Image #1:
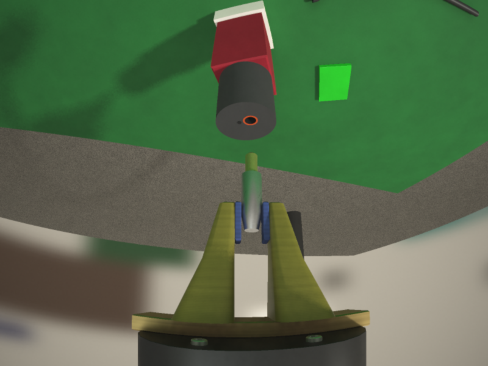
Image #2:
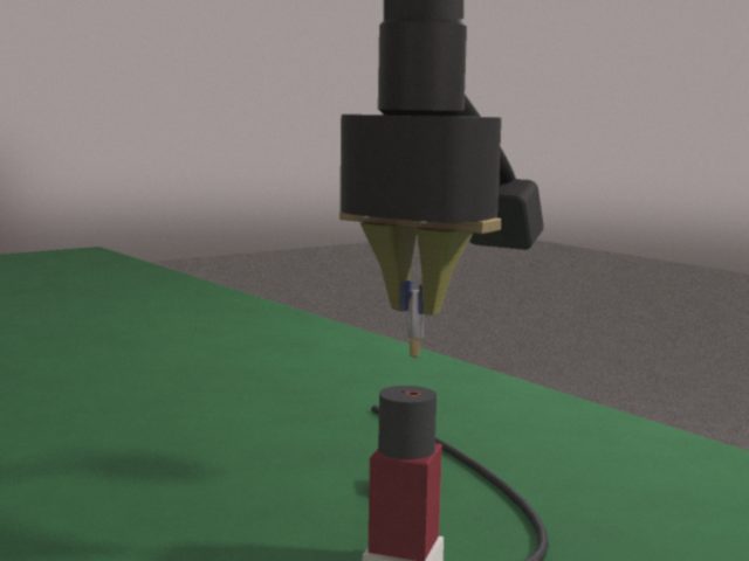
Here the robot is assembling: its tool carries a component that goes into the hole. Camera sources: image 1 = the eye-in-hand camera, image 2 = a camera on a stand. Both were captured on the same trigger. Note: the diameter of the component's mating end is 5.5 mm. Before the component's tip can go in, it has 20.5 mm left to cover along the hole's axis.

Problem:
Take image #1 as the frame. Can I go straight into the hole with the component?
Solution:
Yes. It's lined up and straight, so push it straight in.

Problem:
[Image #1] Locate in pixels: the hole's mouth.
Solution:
[250, 120]

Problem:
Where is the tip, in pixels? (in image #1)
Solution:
[251, 154]

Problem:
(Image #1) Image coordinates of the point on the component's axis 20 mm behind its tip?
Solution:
[251, 194]

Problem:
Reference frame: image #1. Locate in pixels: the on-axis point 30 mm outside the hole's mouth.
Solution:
[251, 172]

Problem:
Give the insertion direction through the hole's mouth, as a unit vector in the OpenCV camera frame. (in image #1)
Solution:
[0.00, -0.90, 0.43]

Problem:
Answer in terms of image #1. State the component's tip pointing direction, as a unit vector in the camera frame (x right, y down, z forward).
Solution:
[0.01, -0.89, 0.45]

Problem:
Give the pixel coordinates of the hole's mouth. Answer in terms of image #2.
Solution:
[413, 393]

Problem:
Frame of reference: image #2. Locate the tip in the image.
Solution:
[414, 356]

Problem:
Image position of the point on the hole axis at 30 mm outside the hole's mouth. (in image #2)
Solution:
[414, 339]

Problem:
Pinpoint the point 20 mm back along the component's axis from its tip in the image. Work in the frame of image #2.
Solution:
[415, 320]

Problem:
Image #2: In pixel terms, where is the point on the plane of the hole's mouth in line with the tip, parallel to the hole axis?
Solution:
[413, 393]

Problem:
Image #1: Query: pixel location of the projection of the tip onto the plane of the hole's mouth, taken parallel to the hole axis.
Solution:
[250, 120]
